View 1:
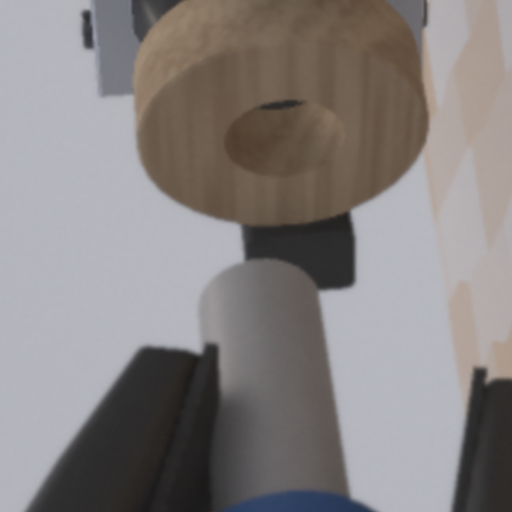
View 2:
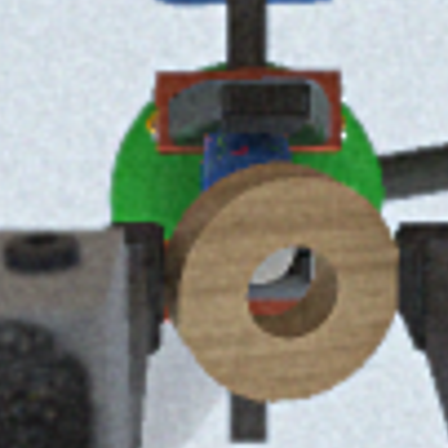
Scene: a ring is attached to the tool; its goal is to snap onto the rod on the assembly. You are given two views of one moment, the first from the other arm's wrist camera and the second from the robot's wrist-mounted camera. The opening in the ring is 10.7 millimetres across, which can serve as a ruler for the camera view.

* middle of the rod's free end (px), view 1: (259, 307)
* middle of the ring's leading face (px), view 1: (284, 139)
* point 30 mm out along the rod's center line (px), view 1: (234, 99)
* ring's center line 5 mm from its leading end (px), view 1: (280, 96)
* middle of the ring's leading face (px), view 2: (270, 271)
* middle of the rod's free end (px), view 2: (258, 249)
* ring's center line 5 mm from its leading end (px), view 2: (284, 284)
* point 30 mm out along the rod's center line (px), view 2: (268, 327)
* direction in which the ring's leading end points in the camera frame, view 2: [-0.29, -0.28, 0.91]
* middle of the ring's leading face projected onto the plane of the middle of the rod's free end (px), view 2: (262, 221)
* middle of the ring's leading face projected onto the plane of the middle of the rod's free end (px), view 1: (308, 298)

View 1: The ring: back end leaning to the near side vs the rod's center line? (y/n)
yes

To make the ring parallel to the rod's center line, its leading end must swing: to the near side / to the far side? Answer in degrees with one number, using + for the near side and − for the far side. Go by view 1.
16
